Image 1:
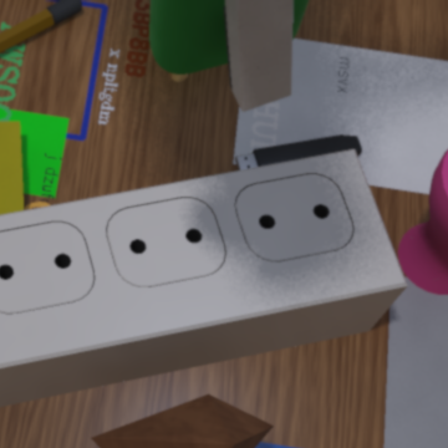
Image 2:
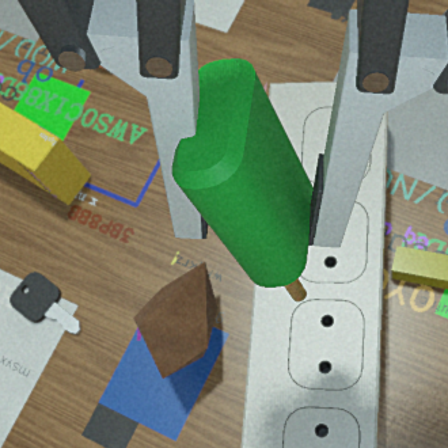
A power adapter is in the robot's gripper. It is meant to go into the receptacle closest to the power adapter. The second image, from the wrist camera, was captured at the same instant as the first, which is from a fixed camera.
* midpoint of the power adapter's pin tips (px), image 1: (216,63)
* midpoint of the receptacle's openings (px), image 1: (166,241)
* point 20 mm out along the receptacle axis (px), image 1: (175,210)
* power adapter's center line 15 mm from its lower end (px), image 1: (222,36)
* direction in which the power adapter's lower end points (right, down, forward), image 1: [0.09, 0.11, 0.99]
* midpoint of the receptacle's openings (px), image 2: (326,343)
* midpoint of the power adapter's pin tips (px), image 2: (303,265)
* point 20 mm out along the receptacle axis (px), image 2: (322,331)
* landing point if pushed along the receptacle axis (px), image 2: (327,341)
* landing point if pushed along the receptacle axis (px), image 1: (163,240)
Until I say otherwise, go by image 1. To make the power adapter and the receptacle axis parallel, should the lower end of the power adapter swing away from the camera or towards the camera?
towards
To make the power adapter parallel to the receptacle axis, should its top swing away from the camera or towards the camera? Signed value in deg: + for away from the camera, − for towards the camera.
16
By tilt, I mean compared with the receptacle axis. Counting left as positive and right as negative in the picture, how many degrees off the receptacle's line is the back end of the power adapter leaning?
2°
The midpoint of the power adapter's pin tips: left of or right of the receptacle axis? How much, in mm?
1 mm left
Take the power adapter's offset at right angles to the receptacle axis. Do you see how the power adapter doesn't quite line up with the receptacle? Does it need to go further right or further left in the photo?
It needs to go further right.
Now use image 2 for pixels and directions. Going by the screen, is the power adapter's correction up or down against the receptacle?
The correction is down on the screen.
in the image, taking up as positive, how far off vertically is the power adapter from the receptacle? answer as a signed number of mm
+1 mm
